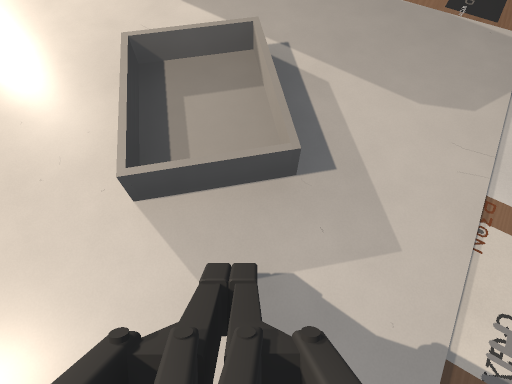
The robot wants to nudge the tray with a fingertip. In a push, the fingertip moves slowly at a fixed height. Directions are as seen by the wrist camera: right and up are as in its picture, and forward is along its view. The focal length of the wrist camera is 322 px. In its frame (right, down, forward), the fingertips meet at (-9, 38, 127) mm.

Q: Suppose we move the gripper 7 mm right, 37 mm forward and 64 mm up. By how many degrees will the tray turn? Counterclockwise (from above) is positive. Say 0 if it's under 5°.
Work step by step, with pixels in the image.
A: The push goes from (232, 288) to (251, 140).
In the image, it goes mostly up.
The center of mass is at (203, 104). Projected to the push's height, it's at (202, 98).
The push's line passes right of the center of mass.
Pushing up, right of the center of mass, turns it counterclockwise.
Answer: 11
